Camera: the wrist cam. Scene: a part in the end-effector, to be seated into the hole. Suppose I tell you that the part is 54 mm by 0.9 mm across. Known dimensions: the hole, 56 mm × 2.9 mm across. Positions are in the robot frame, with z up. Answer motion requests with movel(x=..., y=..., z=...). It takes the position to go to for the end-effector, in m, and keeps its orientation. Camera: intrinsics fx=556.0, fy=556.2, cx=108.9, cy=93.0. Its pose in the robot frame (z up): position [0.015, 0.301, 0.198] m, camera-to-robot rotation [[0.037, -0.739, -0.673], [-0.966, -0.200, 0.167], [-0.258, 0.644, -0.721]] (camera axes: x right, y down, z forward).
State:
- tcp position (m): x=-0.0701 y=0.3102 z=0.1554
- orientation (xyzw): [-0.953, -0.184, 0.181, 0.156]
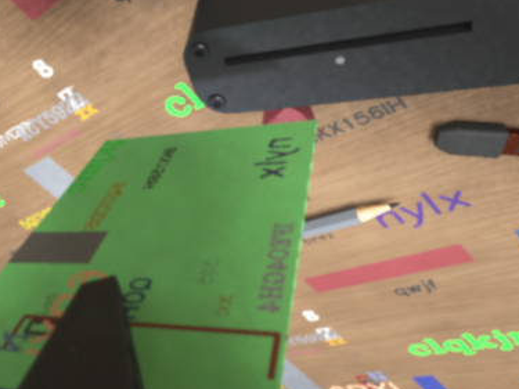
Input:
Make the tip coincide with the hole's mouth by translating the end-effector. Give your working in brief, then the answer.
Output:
Now at x=-0.0701 y=0.3102 z=0.1554
Move by x=0.0179 y=-0.0276 z=-0.0210
x: -0.0701 + 0.0179 = -0.0522
y: 0.3102 - 0.0276 = 0.2826
z: 0.1554 - 0.0210 = 0.1344
Answer: movel(x=-0.0522, y=0.2826, z=0.1344)
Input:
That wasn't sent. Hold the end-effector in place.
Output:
movel(x=-0.0701, y=0.3102, z=0.1554)
